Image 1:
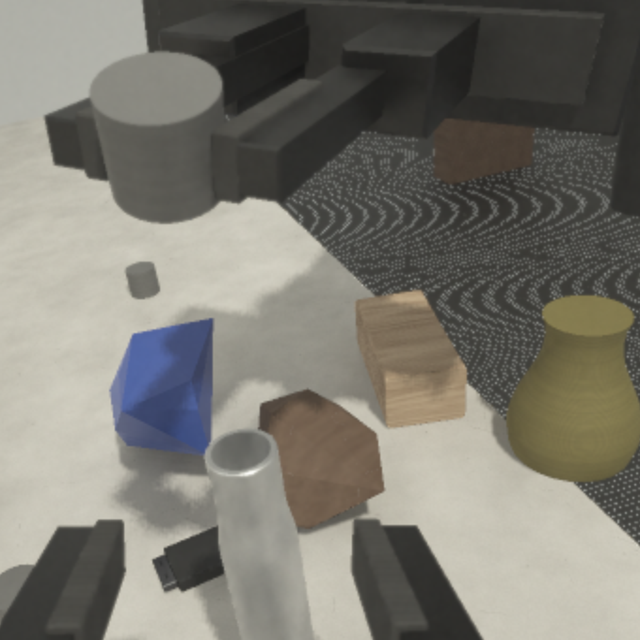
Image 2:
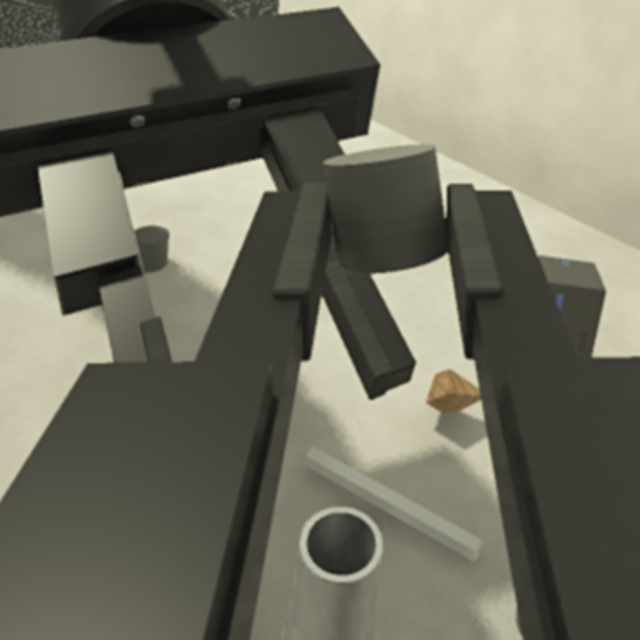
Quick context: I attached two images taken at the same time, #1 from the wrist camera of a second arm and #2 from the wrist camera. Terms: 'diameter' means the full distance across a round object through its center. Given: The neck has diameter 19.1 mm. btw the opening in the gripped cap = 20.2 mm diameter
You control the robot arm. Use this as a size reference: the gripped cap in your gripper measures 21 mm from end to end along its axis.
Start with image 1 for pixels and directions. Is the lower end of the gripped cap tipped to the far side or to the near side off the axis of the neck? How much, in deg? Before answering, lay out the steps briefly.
If it were straight, the gripped cap would be seen about 74° from end-on
It's seen about 53° from end-on
Its rear end leans 74 - 53 = 21° to the near side, so its lower end points to the far side
Answer: Far side, 21°
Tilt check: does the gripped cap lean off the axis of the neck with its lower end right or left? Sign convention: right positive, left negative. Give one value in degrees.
-4
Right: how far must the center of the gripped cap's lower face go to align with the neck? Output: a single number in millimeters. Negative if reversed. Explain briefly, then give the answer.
Lower end at (170, 185), neck at (240, 450)
Gap along the axis ≈ 70.3 mm
Pushed straight on, it lands at (227, 454)
Its miss has a component of 13.6 px left
Scale that way ≈ 3.89 px/mm
Offset = 13.6 / 3.89 = 3.5 mm
Answer: +3.5
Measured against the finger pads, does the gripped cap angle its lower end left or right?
Left
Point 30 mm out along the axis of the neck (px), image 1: (220, 351)
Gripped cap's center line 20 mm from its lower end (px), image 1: (157, 93)
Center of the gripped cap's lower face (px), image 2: (394, 256)
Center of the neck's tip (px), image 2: (341, 542)
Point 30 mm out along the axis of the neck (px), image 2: (357, 429)
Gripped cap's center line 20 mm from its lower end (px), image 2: (380, 160)
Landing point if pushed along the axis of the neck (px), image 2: (353, 533)
